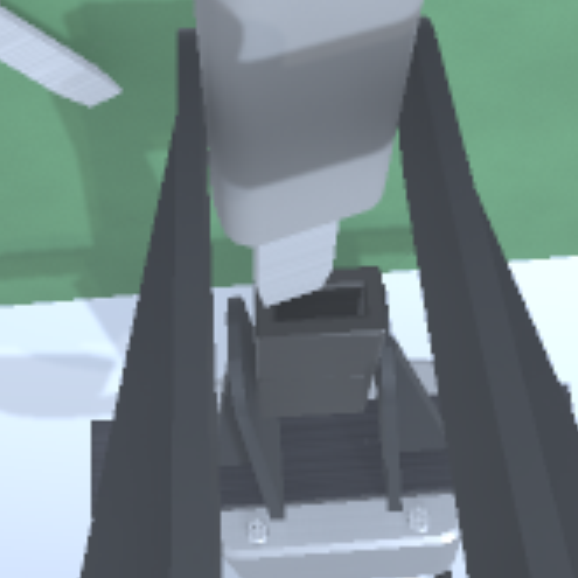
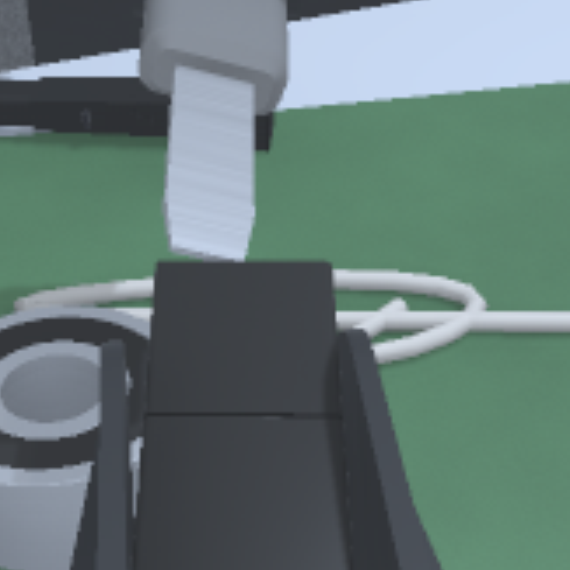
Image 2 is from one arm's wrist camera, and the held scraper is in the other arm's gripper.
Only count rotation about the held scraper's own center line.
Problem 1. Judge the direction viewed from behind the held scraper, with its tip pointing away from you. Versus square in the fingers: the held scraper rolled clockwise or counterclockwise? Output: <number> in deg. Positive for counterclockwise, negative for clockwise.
16
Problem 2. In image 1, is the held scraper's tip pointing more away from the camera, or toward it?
Away
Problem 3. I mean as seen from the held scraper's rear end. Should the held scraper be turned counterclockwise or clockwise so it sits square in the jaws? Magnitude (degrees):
16° clockwise
